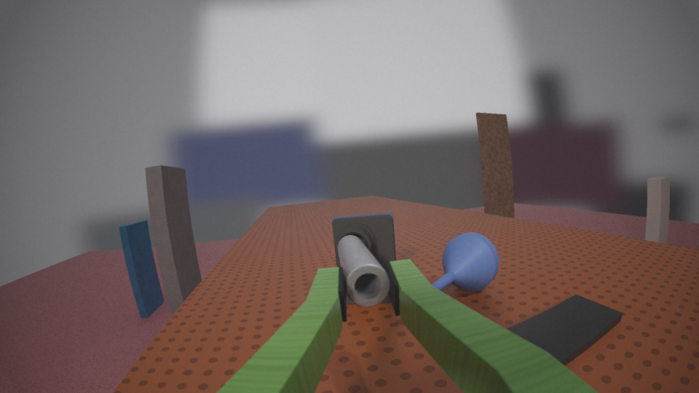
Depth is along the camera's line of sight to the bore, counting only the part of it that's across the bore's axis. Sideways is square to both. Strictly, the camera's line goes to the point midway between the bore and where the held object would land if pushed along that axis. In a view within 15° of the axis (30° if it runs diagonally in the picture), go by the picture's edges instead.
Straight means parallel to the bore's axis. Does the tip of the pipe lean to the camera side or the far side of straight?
It leans to the far side, by 10°.
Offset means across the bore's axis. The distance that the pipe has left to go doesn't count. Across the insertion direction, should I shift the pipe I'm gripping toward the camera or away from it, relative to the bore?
I should shift it away from the camera.
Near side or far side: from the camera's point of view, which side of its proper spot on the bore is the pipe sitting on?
Near side
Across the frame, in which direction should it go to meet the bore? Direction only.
right
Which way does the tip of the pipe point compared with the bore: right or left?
Left
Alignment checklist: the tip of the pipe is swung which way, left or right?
left
